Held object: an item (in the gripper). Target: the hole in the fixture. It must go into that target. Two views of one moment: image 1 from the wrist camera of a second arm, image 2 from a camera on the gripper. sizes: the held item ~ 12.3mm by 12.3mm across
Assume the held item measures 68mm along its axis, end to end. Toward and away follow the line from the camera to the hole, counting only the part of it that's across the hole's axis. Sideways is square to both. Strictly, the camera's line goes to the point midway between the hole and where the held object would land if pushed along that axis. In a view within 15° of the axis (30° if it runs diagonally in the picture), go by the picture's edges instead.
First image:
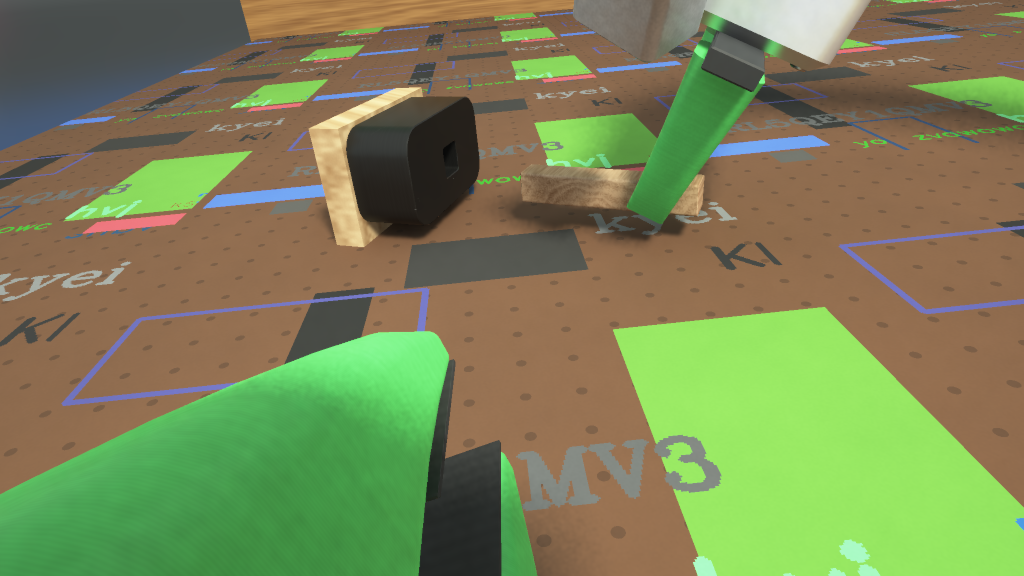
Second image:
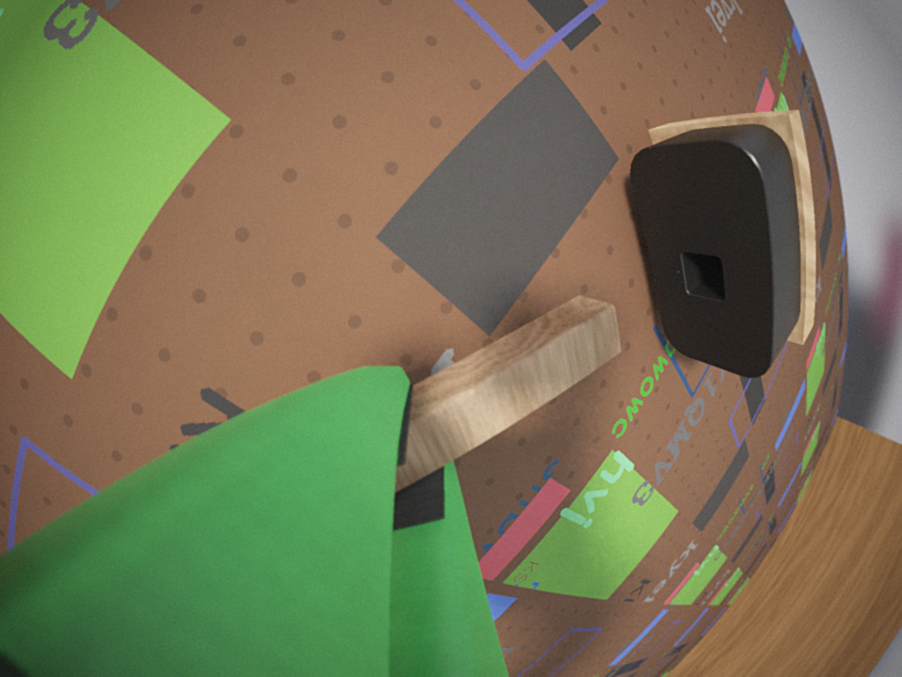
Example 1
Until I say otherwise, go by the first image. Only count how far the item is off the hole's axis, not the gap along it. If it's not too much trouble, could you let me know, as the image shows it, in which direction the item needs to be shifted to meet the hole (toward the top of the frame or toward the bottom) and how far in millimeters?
Toward the top of the frame, 8.5 mm
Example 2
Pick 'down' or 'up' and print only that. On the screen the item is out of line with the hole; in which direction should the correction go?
up
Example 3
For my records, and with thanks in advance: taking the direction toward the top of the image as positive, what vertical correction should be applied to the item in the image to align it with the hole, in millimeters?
+8.5 mm
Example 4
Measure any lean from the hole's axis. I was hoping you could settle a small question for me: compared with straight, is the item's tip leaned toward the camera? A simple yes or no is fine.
No
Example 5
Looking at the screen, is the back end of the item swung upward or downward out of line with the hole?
downward
